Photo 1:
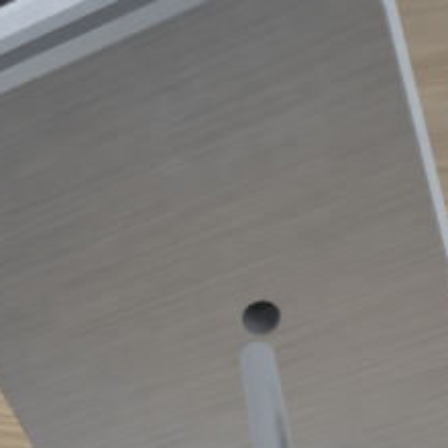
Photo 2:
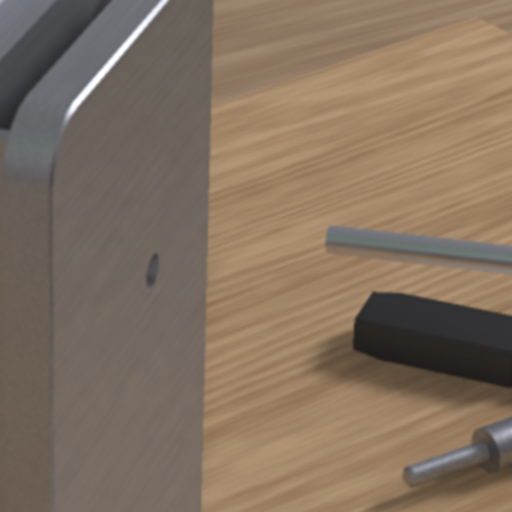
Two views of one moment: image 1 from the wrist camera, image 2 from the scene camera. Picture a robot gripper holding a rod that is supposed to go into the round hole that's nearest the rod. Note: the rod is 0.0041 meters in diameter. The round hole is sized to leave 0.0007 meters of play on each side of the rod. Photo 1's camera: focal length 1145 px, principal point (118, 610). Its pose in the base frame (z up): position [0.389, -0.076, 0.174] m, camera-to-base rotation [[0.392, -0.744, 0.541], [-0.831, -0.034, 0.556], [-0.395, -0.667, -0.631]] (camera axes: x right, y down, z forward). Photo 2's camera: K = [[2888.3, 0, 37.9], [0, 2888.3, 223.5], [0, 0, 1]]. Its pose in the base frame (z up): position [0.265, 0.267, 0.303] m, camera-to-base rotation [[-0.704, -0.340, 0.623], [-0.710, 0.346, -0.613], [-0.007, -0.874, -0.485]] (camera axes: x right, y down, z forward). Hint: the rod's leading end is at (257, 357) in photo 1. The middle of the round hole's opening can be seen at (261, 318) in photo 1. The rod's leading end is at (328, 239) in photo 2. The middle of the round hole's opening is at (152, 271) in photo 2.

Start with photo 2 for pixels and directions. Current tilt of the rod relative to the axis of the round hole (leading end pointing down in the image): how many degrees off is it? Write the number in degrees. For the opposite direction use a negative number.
4

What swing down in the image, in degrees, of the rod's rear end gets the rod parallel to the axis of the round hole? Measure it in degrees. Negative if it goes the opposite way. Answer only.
4

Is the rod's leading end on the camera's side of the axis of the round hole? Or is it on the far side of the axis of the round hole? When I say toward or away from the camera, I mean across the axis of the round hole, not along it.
Camera's side

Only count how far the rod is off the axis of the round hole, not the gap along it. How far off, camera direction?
4.2 mm too close to the camera.

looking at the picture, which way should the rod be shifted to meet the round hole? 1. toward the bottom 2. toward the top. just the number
1
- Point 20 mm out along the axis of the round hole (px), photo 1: (270, 397)
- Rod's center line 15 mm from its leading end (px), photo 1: (268, 423)
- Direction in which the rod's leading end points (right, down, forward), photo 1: [0.01, -0.65, 0.76]
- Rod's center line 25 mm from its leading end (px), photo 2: (503, 259)
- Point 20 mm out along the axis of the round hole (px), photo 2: (283, 296)
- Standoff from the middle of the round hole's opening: 26.1 mm
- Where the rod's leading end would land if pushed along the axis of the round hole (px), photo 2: (156, 207)
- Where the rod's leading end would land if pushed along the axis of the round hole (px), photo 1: (245, 253)

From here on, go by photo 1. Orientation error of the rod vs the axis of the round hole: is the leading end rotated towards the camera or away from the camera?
Away
